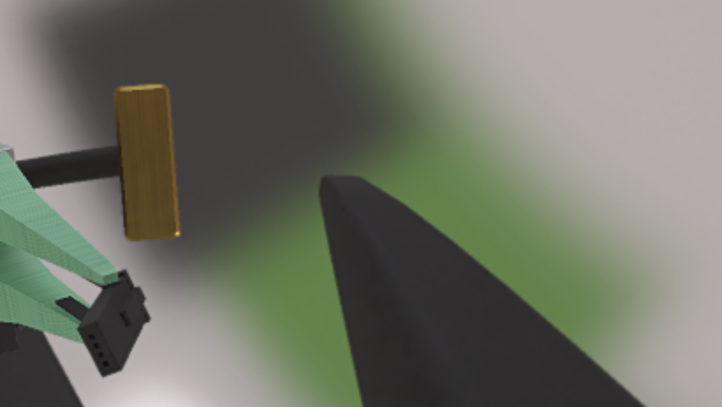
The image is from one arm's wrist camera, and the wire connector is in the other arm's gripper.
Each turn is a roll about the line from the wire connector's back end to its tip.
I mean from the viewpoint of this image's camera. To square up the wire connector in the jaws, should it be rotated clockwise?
yes

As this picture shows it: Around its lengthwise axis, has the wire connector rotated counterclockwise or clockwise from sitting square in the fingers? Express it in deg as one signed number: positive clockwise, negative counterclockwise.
-16
